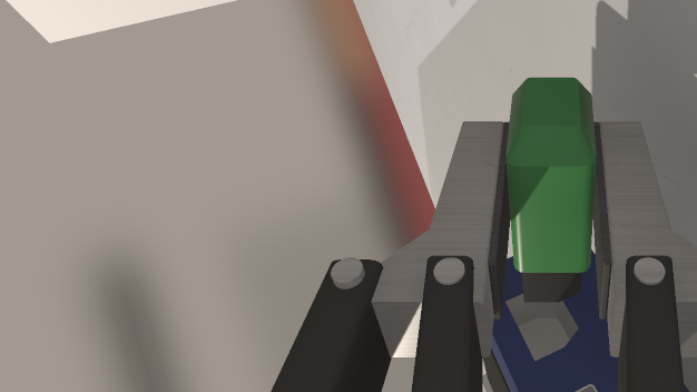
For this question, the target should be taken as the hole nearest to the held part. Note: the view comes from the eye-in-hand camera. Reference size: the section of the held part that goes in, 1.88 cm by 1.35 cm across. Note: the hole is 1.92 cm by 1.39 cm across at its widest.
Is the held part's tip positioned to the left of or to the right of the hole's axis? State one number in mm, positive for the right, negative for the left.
3.4

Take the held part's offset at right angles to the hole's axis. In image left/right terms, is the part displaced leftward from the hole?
No

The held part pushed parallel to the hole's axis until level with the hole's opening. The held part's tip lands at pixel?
(555,309)

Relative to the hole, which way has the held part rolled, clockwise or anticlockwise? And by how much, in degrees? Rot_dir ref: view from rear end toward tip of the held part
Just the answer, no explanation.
27° clockwise

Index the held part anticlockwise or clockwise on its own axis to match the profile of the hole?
Anticlockwise

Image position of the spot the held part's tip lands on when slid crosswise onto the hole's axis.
(539,279)

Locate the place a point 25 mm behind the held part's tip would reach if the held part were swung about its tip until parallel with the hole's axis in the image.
(548,201)

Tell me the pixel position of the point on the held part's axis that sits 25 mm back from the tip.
(552,200)

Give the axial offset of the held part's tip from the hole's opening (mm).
17.6

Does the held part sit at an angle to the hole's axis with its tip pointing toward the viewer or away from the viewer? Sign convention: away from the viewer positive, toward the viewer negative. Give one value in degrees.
-1

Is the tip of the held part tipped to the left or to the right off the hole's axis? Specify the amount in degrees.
2° left

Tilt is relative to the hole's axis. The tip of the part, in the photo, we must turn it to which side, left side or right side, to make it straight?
right

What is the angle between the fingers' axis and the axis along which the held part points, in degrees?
90

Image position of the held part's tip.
(552,270)

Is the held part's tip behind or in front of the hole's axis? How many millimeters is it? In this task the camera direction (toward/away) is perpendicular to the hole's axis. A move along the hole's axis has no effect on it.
2.4 mm behind

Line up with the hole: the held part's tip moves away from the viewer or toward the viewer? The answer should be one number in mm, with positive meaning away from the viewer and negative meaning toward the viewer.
-2.4

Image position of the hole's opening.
(543,318)

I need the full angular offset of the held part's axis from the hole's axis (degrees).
2
